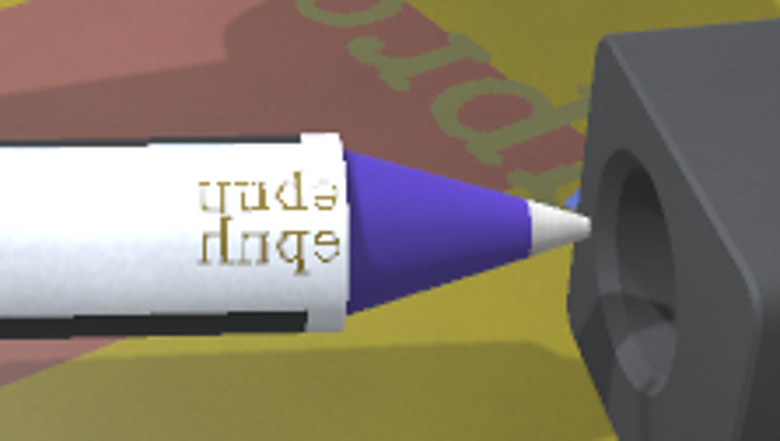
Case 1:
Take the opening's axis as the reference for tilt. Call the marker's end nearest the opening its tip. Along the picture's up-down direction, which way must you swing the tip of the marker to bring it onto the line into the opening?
Upward

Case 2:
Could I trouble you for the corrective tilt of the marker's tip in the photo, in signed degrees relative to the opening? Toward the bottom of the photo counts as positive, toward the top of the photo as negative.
-5°

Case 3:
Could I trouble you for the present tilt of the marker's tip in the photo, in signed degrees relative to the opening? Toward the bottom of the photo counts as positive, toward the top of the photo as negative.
+5°

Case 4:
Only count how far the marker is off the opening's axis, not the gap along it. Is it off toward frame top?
Yes

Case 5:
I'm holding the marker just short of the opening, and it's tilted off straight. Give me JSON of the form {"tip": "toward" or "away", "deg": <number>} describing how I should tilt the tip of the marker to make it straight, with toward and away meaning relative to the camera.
{"tip": "away", "deg": 3}

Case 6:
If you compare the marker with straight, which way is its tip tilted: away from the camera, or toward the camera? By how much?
Toward the camera, 3 degrees
